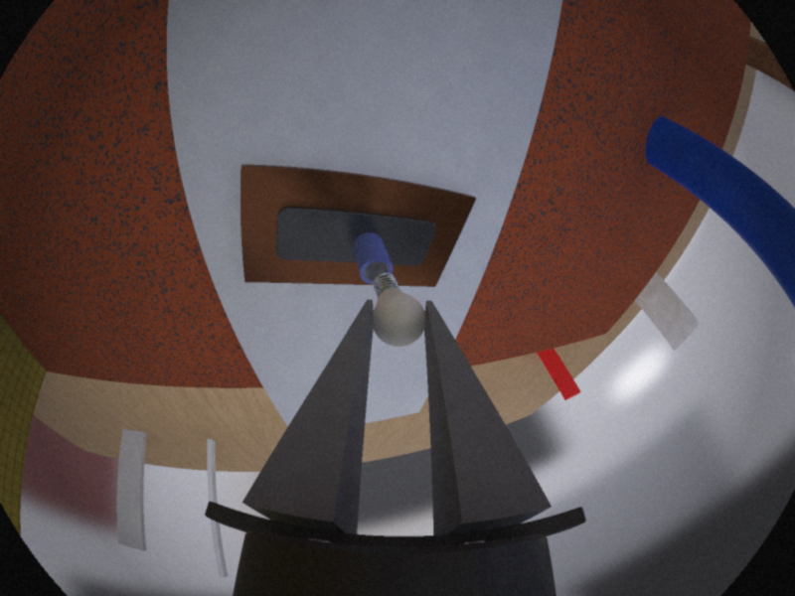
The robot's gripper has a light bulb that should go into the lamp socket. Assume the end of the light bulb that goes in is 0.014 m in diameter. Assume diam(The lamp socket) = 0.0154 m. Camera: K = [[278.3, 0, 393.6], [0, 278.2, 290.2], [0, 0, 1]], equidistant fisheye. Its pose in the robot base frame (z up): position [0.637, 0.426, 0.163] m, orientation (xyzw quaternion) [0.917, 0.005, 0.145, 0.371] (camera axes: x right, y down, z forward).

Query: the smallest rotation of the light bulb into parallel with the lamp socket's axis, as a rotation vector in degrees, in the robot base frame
[0, -1, 0]
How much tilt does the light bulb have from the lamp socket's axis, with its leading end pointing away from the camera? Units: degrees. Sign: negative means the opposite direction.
0
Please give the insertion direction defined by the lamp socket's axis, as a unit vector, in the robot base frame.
[0.00, 0.00, -1.00]
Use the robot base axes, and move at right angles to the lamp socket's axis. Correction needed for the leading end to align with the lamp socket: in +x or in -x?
-x
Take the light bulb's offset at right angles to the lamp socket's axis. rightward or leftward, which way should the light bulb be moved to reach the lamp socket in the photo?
leftward
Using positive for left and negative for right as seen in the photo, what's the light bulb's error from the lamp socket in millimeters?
-2.2 mm
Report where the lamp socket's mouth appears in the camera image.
(376, 271)
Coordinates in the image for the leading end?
(383, 281)
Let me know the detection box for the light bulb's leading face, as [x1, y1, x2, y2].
[372, 272, 394, 289]
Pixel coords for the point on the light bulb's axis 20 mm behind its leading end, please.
(393, 305)
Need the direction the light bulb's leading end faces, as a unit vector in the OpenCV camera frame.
[-0.28, -0.67, 0.68]
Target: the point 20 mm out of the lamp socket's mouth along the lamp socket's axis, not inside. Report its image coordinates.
(384, 293)
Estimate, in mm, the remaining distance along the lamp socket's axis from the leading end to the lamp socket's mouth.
9.3 mm
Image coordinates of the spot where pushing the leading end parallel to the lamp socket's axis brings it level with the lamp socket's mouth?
(380, 271)
